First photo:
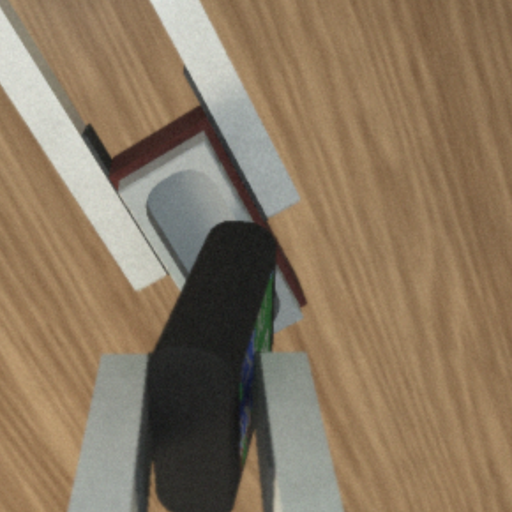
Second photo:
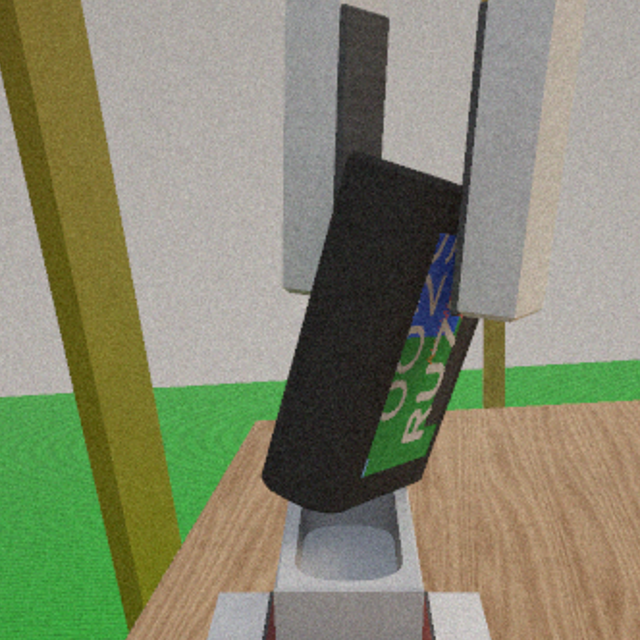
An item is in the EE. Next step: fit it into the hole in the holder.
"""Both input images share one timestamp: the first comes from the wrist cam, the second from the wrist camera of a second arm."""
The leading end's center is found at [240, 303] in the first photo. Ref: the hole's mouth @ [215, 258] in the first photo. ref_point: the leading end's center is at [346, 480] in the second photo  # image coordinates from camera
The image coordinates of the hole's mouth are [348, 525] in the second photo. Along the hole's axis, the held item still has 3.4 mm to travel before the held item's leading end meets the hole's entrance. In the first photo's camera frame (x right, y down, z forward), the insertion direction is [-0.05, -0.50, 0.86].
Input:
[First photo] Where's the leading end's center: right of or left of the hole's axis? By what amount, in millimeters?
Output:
Right, 3.2 mm
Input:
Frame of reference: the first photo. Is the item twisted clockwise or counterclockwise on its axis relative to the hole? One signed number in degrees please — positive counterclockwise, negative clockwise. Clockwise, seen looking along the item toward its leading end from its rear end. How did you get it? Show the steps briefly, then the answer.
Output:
Across its leading end, its midline runs from [210, 300] to [271, 306]
Matched to the hole, that would run from [214, 313] to [268, 292]
So it's rolled about 29° clockwise
=> -29
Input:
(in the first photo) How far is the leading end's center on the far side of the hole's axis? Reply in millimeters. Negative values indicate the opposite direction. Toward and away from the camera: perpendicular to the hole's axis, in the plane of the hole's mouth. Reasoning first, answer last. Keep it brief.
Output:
The first photo: leading end at [240, 303], hole at [215, 258]
The second photo: leading end at [346, 480], hole at [348, 525]
Let g be the gap along the axis, d the offset away from the first photo's camera, and s the offset to the right in the first photo
s ≈ 3.2 mm
In the first photo it looks 8.7 mm out along the axis: 0.35 g + 0.94 d - 0.03 s = 8.7
In the second photo it looks 6.5 mm out along the axis: 0.93 g + 0.36 d + 0.12 s = 6.5
Solving: g = 3.5 mm, d = 8.1 mm
=> 8.1
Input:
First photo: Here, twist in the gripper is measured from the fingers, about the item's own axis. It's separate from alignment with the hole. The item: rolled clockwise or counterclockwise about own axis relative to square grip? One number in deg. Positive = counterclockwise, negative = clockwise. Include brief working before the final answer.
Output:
Across its leading end, its midline runs from [210, 300] to [271, 306]
Square in the fingers, that would run from [210, 299] to [271, 306]
So it's rolled about 1° counterclockwise
=> 1
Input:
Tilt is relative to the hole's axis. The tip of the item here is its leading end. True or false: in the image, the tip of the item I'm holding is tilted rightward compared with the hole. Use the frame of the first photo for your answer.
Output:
True
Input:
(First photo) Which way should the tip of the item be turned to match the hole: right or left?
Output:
Left
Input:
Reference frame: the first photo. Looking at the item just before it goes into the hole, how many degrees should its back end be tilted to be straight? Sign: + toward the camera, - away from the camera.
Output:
+6°
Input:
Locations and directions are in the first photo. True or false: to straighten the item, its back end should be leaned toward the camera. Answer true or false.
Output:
true
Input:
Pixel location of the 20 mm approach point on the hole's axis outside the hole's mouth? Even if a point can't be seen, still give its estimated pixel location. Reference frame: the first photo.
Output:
[221, 301]
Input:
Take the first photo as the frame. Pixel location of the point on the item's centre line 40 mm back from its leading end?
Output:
[191, 443]
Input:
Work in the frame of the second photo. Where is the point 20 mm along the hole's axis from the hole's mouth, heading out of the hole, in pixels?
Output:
[348, 376]
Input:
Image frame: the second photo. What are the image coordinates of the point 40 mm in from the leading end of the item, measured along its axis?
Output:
[442, 179]
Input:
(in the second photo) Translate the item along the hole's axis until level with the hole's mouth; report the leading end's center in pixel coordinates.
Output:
[346, 502]
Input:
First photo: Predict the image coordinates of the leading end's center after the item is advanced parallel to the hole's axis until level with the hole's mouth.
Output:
[239, 296]
